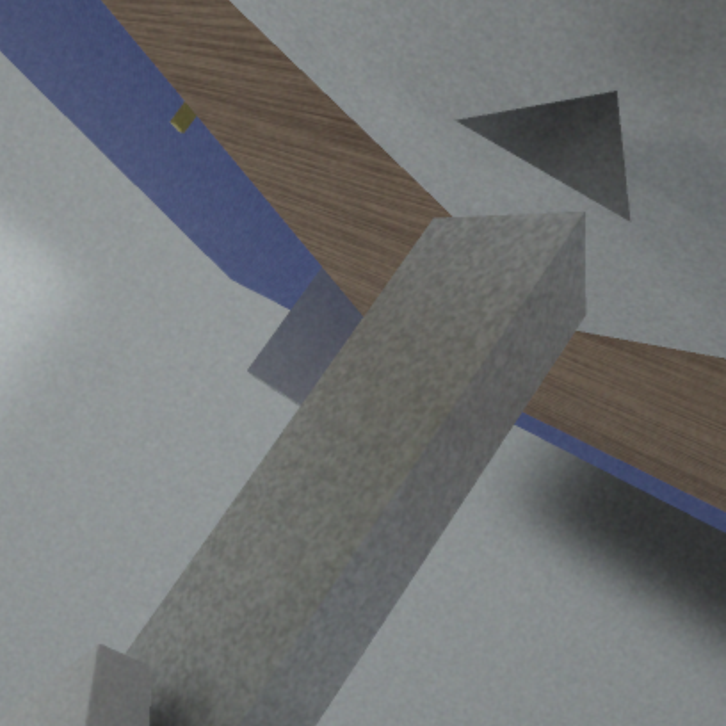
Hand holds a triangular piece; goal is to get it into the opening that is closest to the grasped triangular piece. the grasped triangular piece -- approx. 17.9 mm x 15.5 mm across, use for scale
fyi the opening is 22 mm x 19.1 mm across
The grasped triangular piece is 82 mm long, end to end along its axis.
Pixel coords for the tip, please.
[530, 250]
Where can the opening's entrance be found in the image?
[561, 147]
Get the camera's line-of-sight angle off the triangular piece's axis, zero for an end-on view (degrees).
62
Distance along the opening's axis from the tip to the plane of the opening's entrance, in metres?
0.0133 m
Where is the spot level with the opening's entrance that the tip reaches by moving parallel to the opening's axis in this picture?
[608, 140]
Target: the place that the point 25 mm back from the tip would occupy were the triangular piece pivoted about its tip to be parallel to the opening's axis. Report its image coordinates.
[380, 460]
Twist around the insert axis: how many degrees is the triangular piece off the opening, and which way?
3°, clockwise
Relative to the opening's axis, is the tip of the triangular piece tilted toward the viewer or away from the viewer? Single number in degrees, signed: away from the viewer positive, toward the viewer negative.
+5
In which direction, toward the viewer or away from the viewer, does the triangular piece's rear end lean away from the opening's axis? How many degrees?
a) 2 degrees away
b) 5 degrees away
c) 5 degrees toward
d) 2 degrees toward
c
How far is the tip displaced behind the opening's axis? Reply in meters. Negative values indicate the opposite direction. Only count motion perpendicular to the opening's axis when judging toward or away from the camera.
-0.0050
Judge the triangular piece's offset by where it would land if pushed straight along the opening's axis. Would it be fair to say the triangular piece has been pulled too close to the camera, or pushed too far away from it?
pulled
